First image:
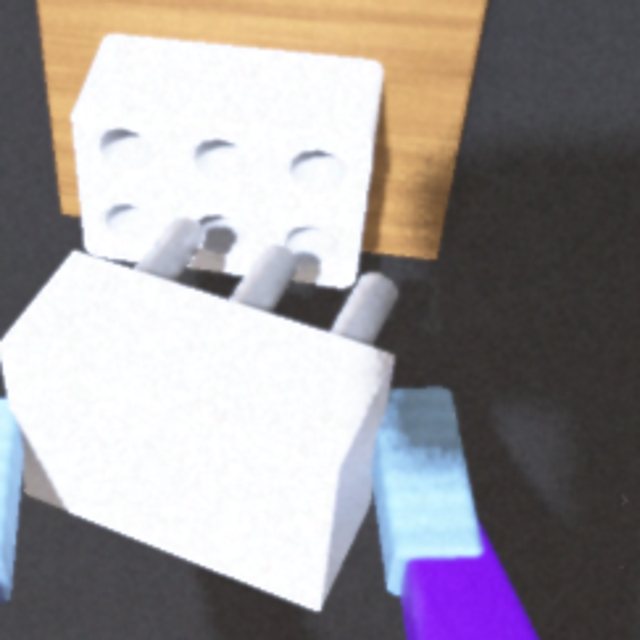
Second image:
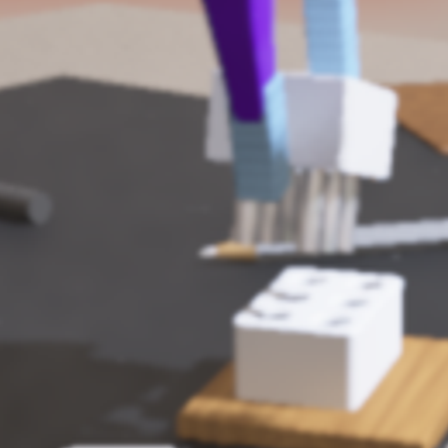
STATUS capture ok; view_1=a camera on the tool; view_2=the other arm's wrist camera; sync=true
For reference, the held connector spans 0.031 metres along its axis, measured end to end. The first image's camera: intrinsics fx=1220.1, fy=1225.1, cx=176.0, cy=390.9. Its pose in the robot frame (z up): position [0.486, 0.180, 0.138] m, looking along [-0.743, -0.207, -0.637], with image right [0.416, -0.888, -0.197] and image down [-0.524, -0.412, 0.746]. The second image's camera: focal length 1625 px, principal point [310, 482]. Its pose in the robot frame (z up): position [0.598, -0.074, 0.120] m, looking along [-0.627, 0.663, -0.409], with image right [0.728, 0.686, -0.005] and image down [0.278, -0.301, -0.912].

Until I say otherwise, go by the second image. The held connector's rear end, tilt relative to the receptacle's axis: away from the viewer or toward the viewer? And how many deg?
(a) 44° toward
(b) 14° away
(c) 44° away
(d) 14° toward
b
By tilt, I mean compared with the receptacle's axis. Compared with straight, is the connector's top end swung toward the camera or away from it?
The top end is swung away from the camera.
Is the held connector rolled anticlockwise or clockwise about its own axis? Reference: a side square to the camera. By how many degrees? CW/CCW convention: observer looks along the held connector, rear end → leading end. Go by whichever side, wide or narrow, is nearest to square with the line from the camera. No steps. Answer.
16° clockwise
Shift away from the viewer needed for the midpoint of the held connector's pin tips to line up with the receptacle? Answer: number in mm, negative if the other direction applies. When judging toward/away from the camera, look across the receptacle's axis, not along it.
+8.5
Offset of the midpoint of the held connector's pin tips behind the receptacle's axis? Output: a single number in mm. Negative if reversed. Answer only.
-8.5
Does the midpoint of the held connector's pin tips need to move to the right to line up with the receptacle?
Yes
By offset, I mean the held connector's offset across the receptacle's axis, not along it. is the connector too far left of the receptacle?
yes
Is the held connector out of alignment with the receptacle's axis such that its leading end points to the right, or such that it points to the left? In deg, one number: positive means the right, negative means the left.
-5
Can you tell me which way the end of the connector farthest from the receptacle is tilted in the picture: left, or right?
Right
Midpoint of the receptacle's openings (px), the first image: [218, 202]
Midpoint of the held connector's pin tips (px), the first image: [278, 297]
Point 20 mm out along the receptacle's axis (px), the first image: [188, 314]
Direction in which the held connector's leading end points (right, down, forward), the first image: [0.44, -0.67, 0.59]
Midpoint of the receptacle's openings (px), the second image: [320, 299]
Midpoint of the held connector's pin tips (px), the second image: [294, 247]
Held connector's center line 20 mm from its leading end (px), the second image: [303, 141]
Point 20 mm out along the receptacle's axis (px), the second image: [320, 200]
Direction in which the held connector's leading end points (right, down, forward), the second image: [-0.09, 0.98, 0.18]
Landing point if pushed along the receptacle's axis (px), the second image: [294, 312]
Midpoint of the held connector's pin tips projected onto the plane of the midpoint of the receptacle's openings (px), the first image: [292, 225]
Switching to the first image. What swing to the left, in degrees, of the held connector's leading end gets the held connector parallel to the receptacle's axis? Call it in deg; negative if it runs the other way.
+15
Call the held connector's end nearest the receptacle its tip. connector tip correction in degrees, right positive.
-15
